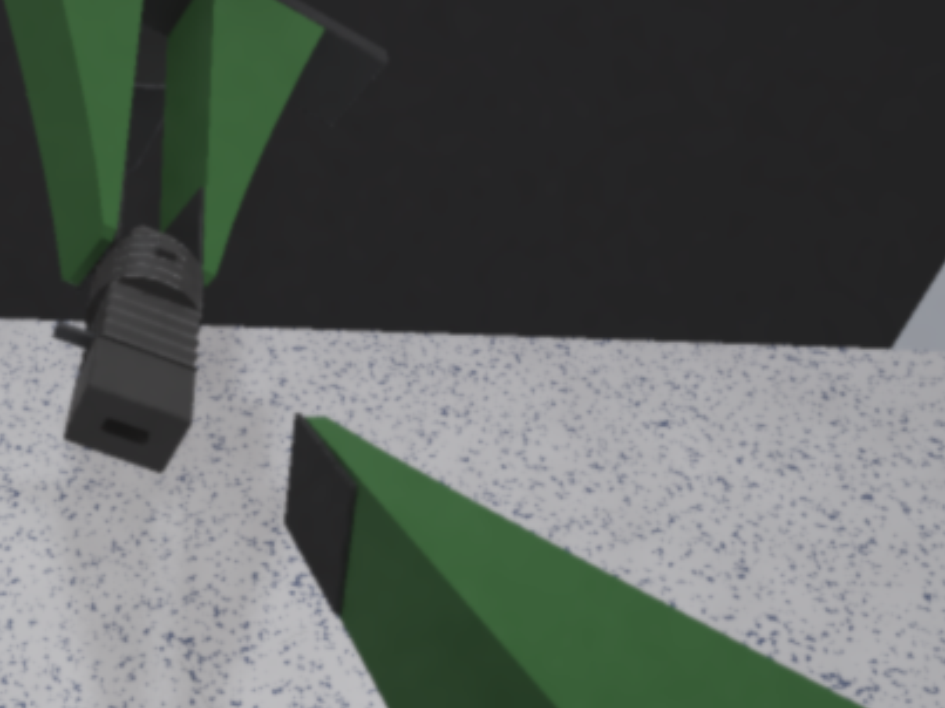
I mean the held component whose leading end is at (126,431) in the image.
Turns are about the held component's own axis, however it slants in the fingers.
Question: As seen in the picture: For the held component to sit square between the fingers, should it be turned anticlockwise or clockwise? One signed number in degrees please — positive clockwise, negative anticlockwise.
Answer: 9
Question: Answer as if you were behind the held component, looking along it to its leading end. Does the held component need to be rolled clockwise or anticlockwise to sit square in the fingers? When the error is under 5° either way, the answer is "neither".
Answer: Anticlockwise
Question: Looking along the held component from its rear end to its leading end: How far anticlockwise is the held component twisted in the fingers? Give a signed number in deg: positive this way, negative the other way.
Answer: -9
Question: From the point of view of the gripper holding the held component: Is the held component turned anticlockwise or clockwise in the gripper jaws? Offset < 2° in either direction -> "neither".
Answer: Clockwise
